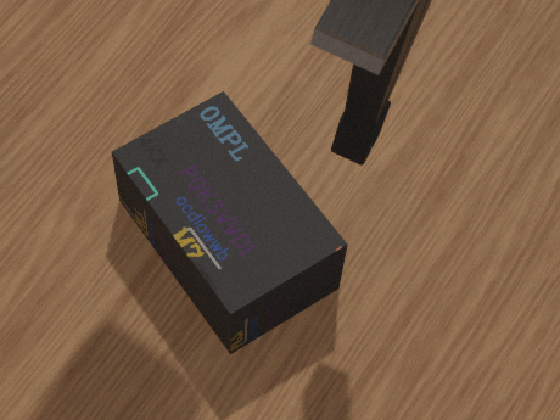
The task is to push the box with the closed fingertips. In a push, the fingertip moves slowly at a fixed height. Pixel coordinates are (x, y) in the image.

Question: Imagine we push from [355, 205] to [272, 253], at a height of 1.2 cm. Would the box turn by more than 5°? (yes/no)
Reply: yes
